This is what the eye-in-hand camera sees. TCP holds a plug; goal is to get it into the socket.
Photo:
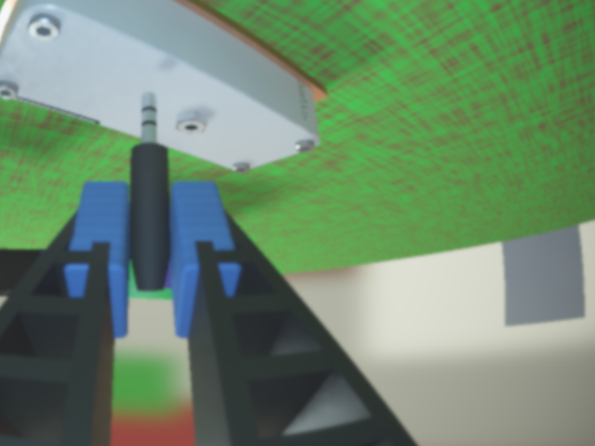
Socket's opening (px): (191, 127)
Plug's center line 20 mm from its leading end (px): (149, 177)
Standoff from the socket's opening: 1 mm
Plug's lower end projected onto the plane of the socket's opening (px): (149, 89)
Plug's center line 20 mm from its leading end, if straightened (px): (144, 177)
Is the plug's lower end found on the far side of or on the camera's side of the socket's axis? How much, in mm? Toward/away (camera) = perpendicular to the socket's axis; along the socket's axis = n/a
19 mm to the camera's side
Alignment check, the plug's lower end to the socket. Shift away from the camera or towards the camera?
Away
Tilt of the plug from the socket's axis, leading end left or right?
Left
